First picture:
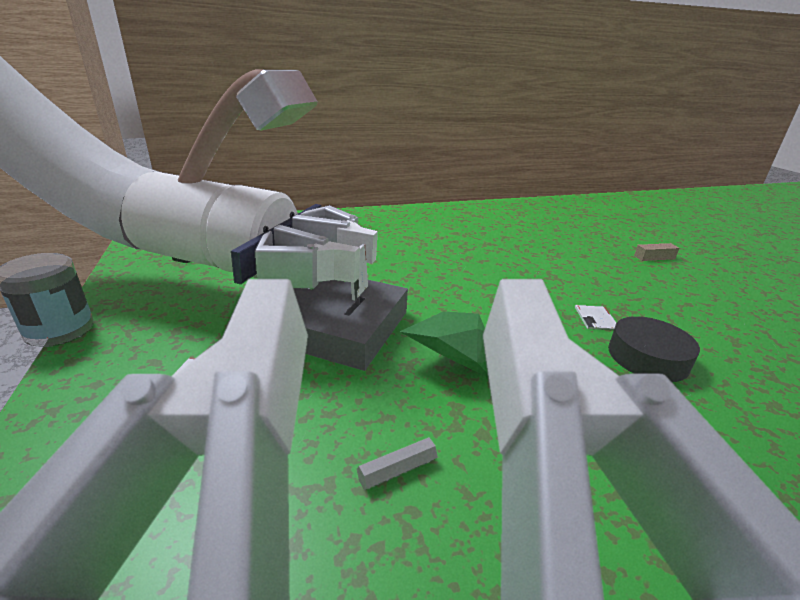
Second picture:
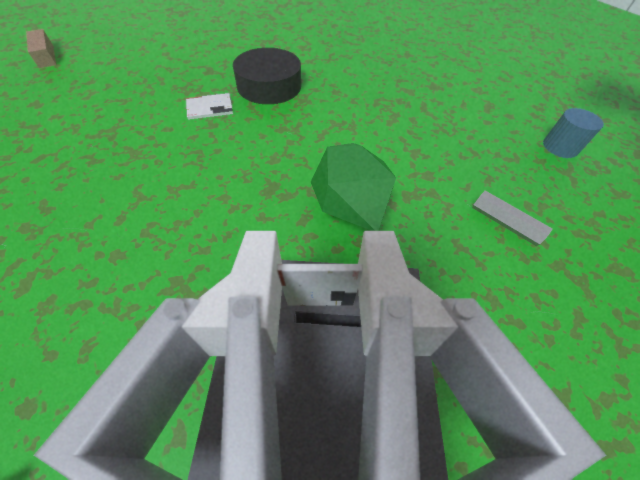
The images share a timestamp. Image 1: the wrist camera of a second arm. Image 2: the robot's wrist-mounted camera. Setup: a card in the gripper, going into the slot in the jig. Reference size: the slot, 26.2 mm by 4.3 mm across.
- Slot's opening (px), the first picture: (354, 305)
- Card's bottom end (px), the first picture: (360, 293)
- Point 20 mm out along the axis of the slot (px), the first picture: (354, 280)
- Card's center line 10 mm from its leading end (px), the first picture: (359, 279)
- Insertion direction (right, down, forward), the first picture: [-0.04, 0.87, 0.49]
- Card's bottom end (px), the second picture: (320, 303)
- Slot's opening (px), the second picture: (328, 319)
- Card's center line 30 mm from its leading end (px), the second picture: (319, 270)
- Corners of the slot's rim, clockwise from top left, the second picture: (295, 311), (362, 316), (362, 326), (294, 322)
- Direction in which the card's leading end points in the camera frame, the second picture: [0.01, 0.49, 0.87]
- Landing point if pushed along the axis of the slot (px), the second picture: (319, 312)
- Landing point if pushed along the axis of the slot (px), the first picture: (360, 304)
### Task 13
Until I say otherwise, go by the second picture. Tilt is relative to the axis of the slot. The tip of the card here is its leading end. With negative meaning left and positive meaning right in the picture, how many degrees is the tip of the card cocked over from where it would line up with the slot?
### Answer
2°
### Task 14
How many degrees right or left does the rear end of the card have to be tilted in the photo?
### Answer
2° right.
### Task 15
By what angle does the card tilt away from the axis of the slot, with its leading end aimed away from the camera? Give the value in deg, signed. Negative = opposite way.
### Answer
5
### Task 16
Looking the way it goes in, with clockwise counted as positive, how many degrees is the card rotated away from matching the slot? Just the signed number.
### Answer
-3
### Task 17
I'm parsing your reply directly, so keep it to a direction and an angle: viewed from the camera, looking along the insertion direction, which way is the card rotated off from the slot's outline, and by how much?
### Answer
counterclockwise 3°
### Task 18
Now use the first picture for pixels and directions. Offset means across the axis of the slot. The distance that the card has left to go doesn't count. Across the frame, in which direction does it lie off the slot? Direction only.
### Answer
right
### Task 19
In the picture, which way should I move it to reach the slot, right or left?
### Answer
left
